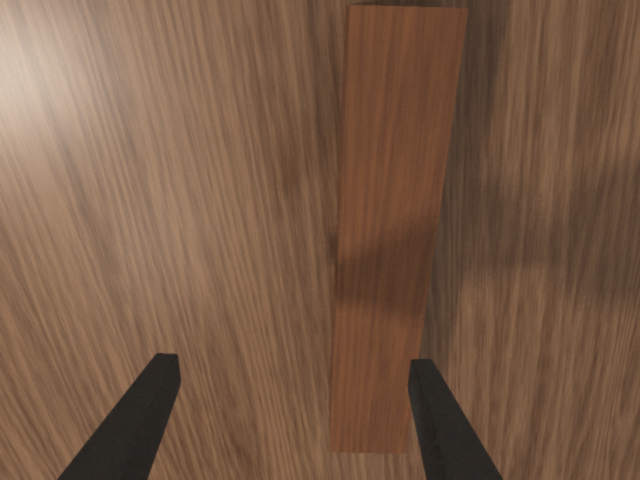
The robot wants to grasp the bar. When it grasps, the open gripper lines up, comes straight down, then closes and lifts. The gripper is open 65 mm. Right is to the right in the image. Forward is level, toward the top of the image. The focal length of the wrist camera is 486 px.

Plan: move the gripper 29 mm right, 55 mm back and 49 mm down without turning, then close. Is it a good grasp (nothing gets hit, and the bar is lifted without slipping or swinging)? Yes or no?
Yes

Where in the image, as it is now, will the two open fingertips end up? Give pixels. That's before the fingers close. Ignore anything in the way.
(294, 392) and (448, 395)

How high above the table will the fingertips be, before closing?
19 mm

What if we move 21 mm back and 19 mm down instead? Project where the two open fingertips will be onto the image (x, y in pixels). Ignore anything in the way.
(202, 380) and (395, 384)

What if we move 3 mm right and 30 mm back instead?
(202, 445) and (412, 449)

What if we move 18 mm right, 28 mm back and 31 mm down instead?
(260, 371) and (438, 375)

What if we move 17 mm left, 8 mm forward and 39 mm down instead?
(156, 274) and (343, 278)

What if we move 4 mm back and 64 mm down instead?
(222, 269) and (383, 272)

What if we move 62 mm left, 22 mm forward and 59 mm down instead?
(47, 215) and (221, 219)
